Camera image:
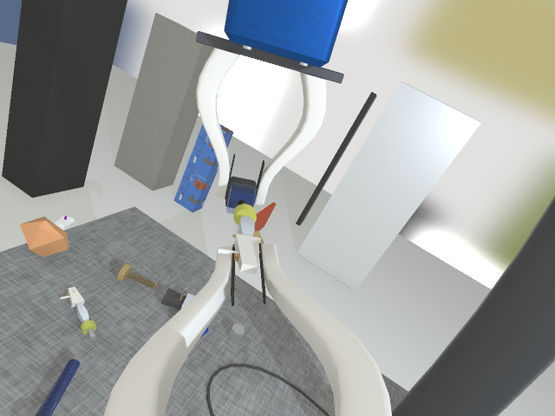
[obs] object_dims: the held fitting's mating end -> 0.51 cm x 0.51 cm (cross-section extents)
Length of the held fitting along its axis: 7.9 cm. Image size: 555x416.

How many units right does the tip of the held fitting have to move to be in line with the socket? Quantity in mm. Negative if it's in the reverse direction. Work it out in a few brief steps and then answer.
Tip at (244, 206), socket at (241, 204)
Gap along the axis ≈ 10.1 mm
Pushed straight in, it lands at (244, 201)
Its miss has a component of 2.9 px right
Scale that way ≈ 1.41 px/mm
Offset = 2.9 / 1.41 = 2.1 mm
Answer: -2.1

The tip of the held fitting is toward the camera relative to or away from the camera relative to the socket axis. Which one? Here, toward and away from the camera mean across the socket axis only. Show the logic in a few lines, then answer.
Tip at (244, 206), socket at (241, 204)
Gap along the axis ≈ 10.1 mm
Pushed straight in, it lands at (244, 201)
Its miss has a component of 3.0 px toward the camera
Scale that way ≈ 1.29 px/mm
Offset = 3.0 / 1.29 = 2.3 mm
Answer: Toward

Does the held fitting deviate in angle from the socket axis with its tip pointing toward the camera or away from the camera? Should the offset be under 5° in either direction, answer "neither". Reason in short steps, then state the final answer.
If it were straight, the held fitting would be seen about 24° from end-on
It's seen about 21° from end-on
Its tail end leans 24 - 21 = 3° toward the camera, so its tip points away from the camera
Answer: neither
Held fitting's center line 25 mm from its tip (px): (245, 221)
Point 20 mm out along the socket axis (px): (241, 216)
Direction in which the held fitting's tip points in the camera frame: [-0.13, -0.35, 0.93]
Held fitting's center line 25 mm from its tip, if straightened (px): (245, 223)
